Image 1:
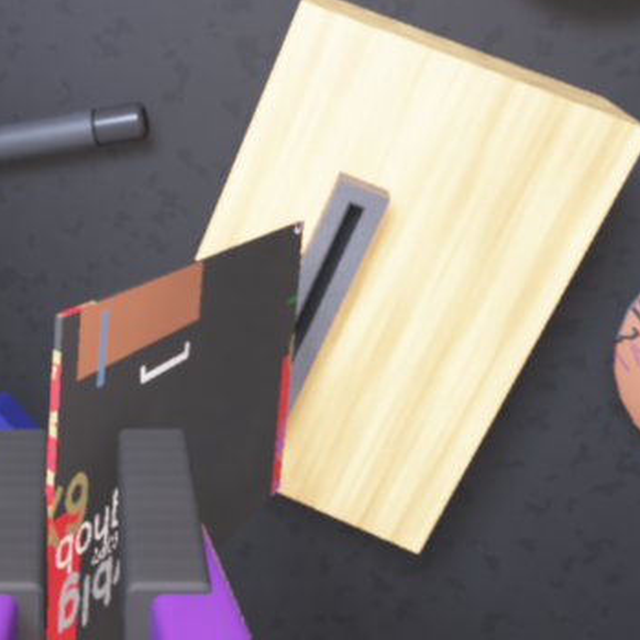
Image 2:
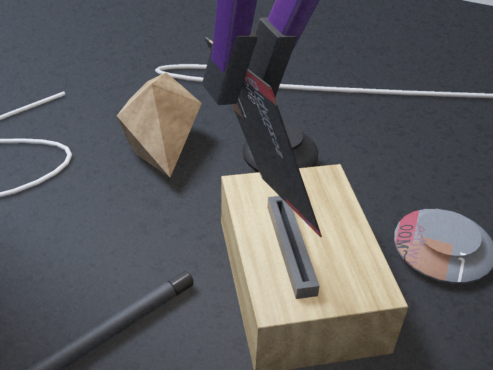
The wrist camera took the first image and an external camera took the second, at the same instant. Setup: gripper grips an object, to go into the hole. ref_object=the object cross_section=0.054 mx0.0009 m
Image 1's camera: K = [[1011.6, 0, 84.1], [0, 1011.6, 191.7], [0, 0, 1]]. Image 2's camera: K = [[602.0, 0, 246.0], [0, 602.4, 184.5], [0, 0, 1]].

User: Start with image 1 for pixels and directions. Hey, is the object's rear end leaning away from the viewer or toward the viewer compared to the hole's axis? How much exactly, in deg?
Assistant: toward, 7°
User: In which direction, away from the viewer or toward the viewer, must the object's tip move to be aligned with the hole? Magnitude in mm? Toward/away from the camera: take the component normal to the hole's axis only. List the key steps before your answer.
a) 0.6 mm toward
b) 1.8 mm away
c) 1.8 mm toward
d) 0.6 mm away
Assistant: Image 1: tip at (290, 356), hole at (304, 322)
Image 2: tip at (290, 205), hole at (292, 238)
Let g be the gap along the axis, d the offset away from image 1's camera, and s the offset to the right in image 1
s ≈ -2.1 mm
In image 1 it looks 6.7 mm out along the axis: 0.38 g + 0.93 d + 0.01 s = 6.7
In image 2 it looks 15.3 mm out along the axis: 0.69 g - 0.58 d + 0.43 s = 15.3
Solving: g = 22.0 mm, d = -1.8 mm
=> b
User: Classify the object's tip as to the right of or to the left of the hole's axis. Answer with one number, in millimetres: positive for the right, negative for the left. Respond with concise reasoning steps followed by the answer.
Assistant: Tip at (290, 356), hole at (304, 322)
Gap along the axis ≈ 22.0 mm
Pushed straight in, it lands at (294, 314)
Its miss has a component of 10.0 px to the left
Scale that way ≈ 4.78 px/mm
Offset = 10.0 / 4.78 = 2.1 mm
=> -2.1
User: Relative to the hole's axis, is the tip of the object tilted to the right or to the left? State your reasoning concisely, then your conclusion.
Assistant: Tip at (290, 356)
50 mm back along its center line: (176, 437)
If it were straight, that would be at (275, 494)
The difference has a component of 104.2 px to the left
At about 6.76 px/mm, that's 104.2 / 6.76 = 15.4 mm
Its rear end leans asin(15.4 / 50) = 18° that way, so its tip points to the right
=> right
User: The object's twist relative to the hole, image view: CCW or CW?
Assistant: CCW
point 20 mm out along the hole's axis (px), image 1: (300, 361)
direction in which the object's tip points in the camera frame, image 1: [0.52, -0.11, 0.85]
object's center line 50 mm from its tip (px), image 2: (261, 128)
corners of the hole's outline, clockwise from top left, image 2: (276, 200), (282, 200), (309, 280), (303, 281)
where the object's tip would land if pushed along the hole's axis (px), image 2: (286, 237)
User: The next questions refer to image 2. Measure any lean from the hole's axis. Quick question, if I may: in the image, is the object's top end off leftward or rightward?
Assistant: It is off 18° leftward.
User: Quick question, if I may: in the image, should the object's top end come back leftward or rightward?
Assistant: It should come back 18° rightward.
